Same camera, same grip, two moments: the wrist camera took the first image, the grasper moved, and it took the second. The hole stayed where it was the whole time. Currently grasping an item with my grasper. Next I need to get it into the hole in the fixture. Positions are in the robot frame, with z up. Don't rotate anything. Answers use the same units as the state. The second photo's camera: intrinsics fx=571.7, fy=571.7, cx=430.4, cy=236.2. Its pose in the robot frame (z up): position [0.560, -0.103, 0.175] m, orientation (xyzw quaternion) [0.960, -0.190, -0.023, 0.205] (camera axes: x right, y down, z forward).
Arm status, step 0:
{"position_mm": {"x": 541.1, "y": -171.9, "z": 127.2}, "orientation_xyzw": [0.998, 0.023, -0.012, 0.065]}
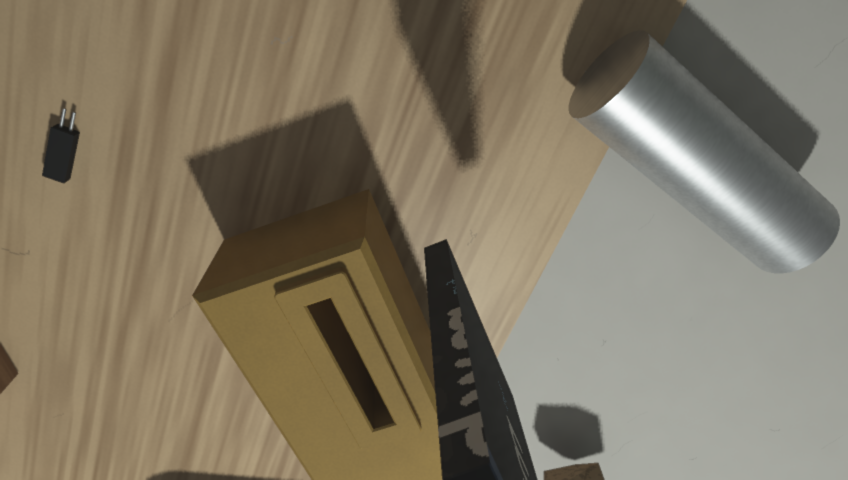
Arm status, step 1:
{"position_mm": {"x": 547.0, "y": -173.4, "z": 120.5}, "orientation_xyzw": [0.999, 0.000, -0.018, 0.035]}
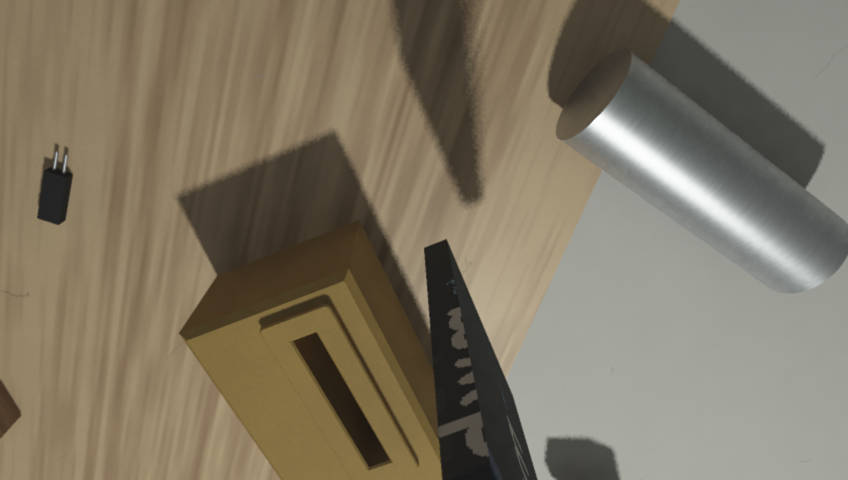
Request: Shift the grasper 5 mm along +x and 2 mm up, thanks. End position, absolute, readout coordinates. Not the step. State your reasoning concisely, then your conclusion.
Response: Now at {"x": 547.0, "y": -173.4, "z": 120.5}
Move by {"x": 5.0, "y": 0.0, "z": 2.0}
x: 547.0 + 5.0 = 552.0
y: -173.4 + 0.0 = -173.4
z: 120.5 + 2.0 = 122.5
So: {"x": 552.0, "y": -173.4, "z": 122.5}

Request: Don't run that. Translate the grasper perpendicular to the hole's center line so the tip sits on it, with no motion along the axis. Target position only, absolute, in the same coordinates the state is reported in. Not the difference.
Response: {"x": 505.8, "y": -187.7, "z": 120.5}

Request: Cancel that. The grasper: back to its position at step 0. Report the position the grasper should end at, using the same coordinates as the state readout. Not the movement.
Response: {"x": 541.1, "y": -171.9, "z": 127.2}
